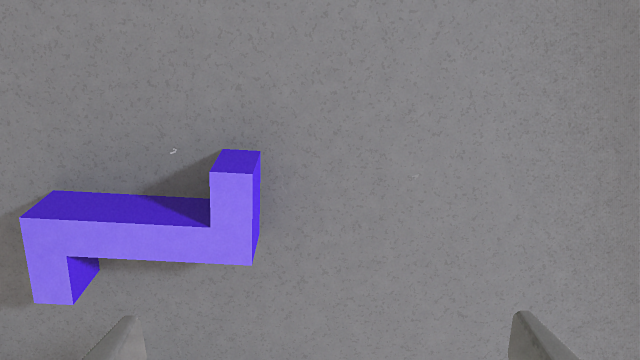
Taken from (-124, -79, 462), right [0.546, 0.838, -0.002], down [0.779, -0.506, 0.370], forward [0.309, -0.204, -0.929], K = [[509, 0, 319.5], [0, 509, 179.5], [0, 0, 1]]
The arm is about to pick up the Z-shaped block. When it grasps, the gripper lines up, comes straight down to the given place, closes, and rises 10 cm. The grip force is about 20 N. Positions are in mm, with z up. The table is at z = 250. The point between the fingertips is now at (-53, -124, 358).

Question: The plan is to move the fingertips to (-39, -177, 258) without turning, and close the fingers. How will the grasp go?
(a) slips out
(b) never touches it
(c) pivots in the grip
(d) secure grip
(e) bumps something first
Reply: b

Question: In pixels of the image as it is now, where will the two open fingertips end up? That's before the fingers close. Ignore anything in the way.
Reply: (145, 267) and (344, 265)

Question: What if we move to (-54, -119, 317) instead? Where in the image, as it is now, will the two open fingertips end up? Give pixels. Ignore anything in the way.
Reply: (195, 247) and (480, 243)

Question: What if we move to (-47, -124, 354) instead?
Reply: (164, 346) and (515, 341)

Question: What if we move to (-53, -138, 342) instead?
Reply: (124, 324) and (446, 320)
